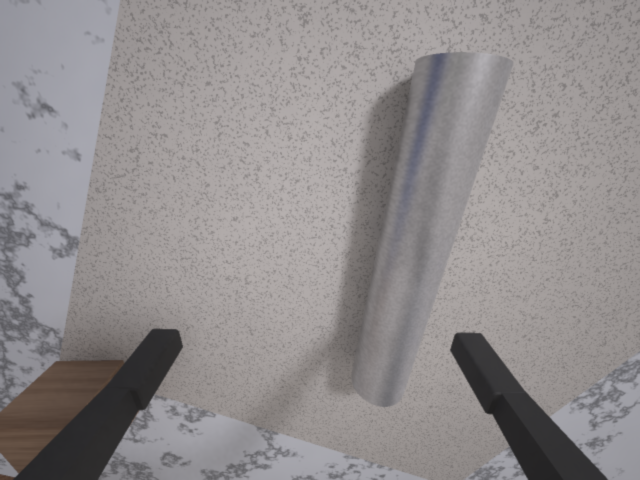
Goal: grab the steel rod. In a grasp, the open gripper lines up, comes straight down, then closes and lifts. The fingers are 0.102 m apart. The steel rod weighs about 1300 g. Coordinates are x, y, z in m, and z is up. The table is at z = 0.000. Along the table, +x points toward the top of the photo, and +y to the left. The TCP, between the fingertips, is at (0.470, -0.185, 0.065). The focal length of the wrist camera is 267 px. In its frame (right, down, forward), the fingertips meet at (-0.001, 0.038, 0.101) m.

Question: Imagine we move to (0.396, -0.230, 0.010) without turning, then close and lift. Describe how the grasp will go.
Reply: It swings in the fingers, since they grip too far from its center of mass.
